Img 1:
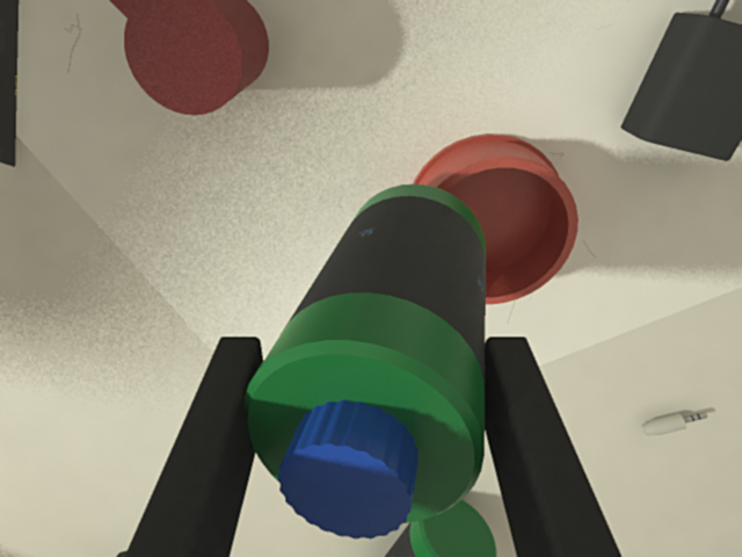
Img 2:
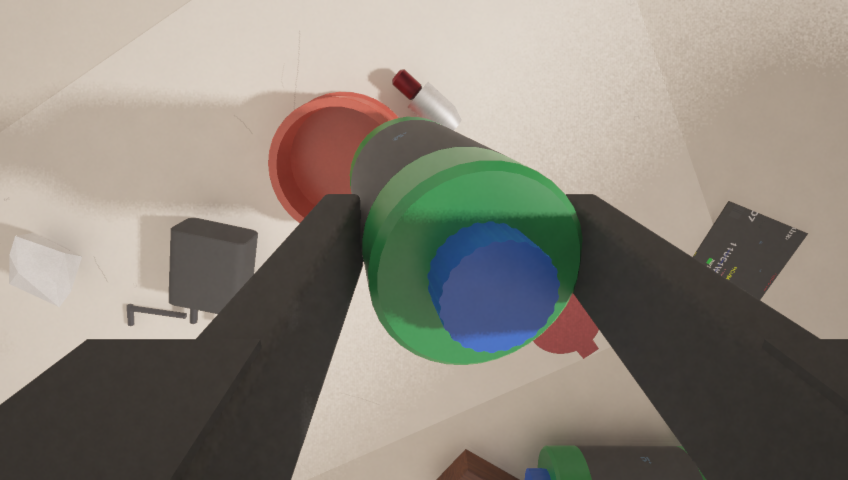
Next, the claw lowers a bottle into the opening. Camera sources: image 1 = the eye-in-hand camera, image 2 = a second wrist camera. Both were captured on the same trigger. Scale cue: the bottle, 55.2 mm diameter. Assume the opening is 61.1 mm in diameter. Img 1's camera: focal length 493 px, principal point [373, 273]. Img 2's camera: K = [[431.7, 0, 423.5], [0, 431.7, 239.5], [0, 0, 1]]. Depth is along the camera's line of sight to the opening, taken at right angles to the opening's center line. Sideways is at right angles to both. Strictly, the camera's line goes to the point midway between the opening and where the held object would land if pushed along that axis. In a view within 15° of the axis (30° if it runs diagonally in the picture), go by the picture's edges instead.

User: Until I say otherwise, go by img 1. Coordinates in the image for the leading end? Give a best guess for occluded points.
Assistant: [415, 248]
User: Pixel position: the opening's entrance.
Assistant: [495, 237]
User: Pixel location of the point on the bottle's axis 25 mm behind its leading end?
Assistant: [407, 277]
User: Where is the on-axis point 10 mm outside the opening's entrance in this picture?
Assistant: [500, 248]
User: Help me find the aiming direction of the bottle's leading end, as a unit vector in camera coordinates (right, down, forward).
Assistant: [0.20, -0.47, 0.86]
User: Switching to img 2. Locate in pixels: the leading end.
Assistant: [409, 177]
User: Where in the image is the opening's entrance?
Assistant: [339, 171]
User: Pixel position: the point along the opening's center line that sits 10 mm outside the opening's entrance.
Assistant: [335, 175]
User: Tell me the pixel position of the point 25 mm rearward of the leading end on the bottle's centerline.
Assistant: [420, 191]
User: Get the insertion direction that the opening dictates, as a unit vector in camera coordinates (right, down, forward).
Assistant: [0.00, -0.34, 0.94]
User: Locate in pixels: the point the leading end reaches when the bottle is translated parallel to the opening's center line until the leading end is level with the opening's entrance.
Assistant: [410, 173]
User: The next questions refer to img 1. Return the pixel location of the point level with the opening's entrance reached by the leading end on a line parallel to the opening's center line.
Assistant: [413, 236]
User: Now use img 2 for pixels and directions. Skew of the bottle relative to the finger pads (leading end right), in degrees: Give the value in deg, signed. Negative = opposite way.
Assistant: -11.5
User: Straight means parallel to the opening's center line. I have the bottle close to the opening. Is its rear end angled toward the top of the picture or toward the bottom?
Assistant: Bottom
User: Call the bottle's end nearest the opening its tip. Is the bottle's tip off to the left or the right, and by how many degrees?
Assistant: The left, 11.5°
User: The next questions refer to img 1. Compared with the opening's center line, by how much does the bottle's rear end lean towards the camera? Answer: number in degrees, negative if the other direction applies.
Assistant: 5.7
